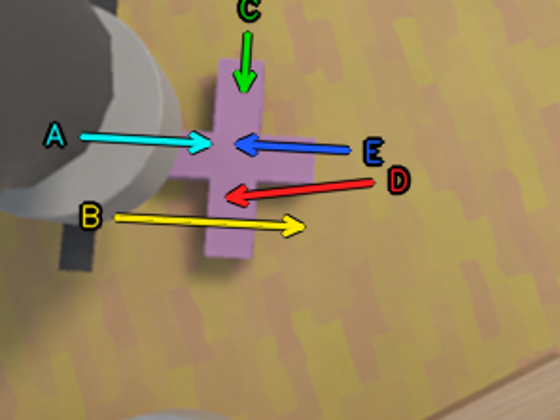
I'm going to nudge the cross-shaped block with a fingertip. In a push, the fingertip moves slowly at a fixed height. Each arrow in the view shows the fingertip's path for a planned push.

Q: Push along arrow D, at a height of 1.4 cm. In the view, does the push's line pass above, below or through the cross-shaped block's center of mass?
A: Below it

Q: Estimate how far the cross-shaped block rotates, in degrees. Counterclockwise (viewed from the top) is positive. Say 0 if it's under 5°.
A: -25
